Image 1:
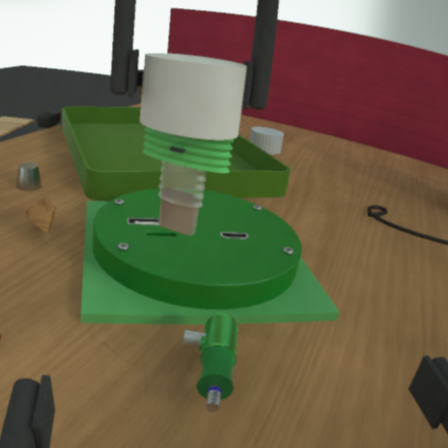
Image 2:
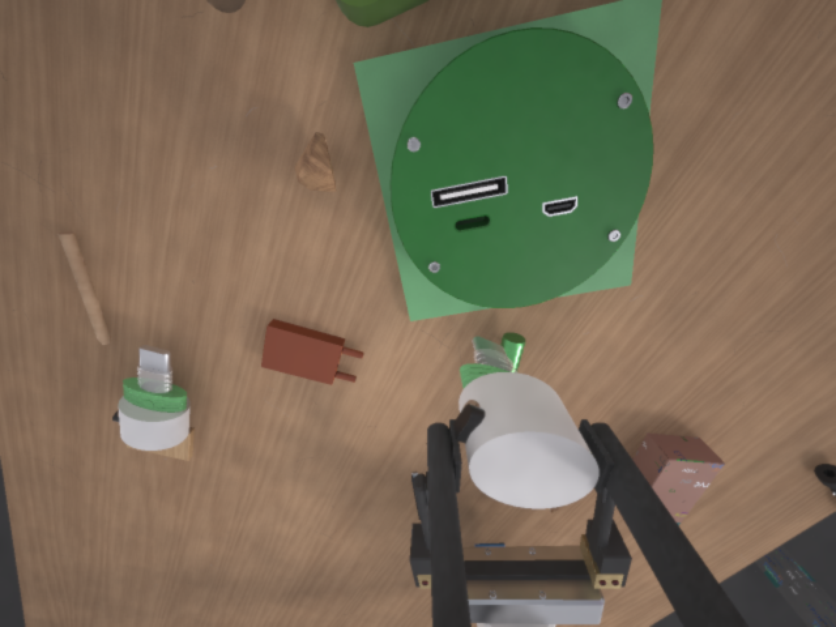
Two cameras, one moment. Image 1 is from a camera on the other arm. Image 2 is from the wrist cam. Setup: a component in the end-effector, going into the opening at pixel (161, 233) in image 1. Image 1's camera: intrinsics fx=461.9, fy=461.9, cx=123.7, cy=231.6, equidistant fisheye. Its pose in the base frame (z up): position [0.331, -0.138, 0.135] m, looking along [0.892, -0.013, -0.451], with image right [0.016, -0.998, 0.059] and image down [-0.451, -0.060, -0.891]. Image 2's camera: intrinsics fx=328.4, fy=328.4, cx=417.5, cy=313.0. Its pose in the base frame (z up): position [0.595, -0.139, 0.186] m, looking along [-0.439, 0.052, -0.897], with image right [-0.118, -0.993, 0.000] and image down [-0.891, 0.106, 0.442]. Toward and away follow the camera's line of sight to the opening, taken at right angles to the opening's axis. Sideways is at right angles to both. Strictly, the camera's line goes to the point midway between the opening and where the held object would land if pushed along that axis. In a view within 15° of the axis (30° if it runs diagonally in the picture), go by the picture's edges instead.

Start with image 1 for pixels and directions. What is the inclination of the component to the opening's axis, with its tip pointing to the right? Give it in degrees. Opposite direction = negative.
0
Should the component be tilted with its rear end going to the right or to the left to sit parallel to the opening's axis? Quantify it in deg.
0 deg
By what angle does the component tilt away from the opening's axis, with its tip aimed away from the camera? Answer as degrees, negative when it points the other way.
0
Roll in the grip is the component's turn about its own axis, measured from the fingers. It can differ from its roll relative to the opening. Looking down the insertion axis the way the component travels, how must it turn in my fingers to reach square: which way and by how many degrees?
Counterclockwise, 25 degrees
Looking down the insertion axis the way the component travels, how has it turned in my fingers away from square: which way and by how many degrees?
Clockwise, 25 degrees
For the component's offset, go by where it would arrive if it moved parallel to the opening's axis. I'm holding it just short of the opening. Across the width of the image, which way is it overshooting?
To the right.
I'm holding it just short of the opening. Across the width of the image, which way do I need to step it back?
To the left.
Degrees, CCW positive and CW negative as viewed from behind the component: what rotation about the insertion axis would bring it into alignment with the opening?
36°
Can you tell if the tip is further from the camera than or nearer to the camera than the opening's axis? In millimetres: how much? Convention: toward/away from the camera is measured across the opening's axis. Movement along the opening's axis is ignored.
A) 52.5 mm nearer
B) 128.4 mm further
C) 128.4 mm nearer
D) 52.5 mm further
A
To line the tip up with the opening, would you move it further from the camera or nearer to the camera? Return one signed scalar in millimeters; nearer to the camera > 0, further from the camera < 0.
-52.5
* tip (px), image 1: [176, 229]
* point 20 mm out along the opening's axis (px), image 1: [164, 200]
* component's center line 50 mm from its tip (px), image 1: [189, 113]
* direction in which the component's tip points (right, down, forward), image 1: [-0.06, 0.89, 0.45]
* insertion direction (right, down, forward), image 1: [-0.06, 0.89, 0.45]
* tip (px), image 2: [487, 344]
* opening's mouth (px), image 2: [472, 223]
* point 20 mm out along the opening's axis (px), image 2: [479, 232]
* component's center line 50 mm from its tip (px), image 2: [514, 419]
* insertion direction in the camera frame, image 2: [0.00, -0.44, 0.90]
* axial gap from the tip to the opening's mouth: 29.2 mm
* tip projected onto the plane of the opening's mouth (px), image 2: [478, 317]
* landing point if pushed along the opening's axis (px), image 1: [169, 286]
